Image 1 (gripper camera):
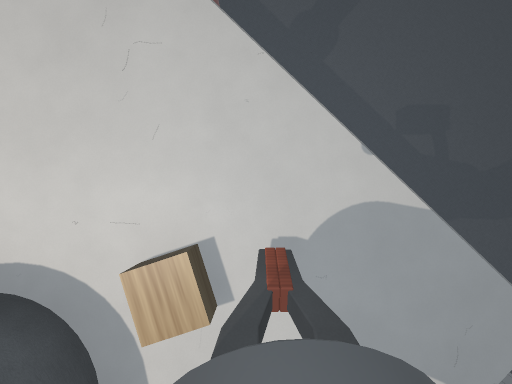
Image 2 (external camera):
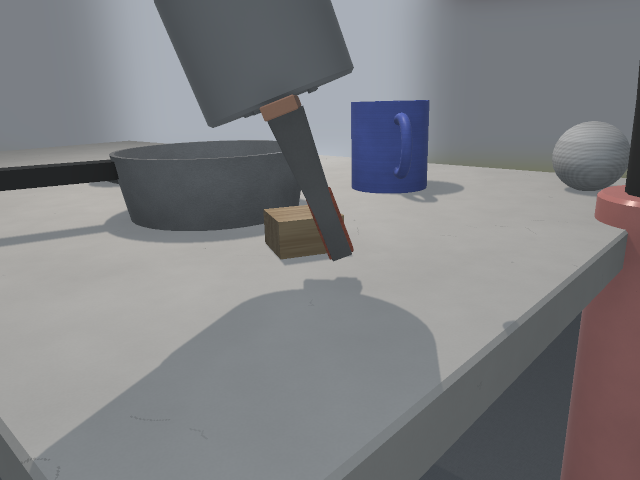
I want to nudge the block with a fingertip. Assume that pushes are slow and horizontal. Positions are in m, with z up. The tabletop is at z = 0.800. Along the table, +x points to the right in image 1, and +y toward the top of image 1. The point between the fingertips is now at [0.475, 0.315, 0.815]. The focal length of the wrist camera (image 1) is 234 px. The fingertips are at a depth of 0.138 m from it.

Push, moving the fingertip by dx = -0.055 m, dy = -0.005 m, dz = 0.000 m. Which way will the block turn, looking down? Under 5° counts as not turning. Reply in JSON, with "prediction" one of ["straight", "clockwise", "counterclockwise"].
{"prediction": "counterclockwise"}
